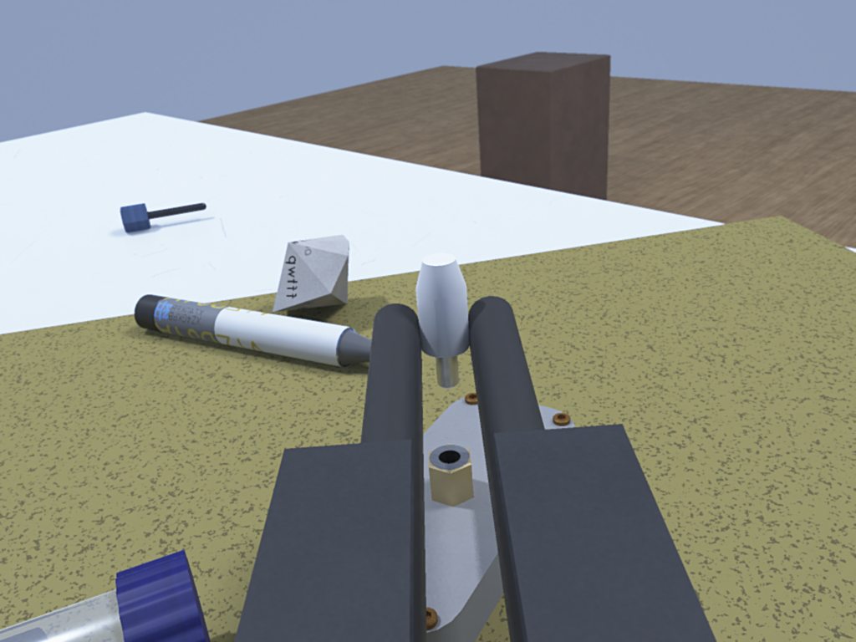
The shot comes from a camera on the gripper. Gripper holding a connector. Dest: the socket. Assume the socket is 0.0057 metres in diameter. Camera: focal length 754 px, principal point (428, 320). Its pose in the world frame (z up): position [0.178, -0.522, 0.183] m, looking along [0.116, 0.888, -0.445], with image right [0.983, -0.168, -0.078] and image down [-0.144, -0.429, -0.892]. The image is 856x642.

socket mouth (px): (449, 457)
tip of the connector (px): (448, 384)
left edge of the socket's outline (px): (438, 457)
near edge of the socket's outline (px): (450, 463)
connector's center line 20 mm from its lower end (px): (442, 312)
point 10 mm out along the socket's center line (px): (446, 424)
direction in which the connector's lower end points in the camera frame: [0.08, 0.89, 0.45]
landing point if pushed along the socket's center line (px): (453, 449)

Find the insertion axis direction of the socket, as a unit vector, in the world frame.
[0.00, 0.00, -1.00]

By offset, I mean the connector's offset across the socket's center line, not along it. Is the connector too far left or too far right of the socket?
right

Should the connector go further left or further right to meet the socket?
left

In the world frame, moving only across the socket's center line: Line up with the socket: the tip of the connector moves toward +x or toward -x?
-x

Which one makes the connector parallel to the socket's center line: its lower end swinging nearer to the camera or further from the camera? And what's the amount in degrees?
0°

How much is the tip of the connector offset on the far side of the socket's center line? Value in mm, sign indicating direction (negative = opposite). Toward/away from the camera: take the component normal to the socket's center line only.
3.1

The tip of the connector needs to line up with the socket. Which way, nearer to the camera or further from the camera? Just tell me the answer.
nearer

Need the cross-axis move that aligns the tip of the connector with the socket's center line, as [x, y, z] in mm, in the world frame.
[-1.6, -2.9, 0.0]
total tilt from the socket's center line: 0°
